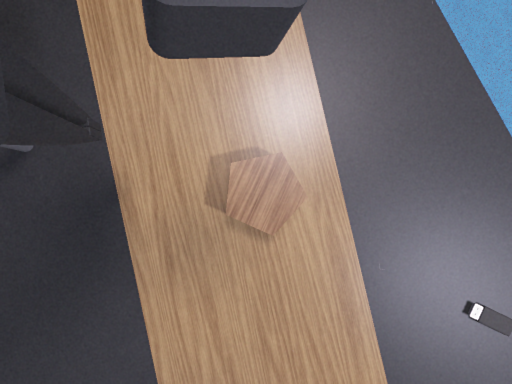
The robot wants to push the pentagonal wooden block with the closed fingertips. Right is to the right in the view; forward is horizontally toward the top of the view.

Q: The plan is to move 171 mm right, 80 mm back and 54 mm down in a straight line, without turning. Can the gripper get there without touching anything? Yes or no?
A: Yes
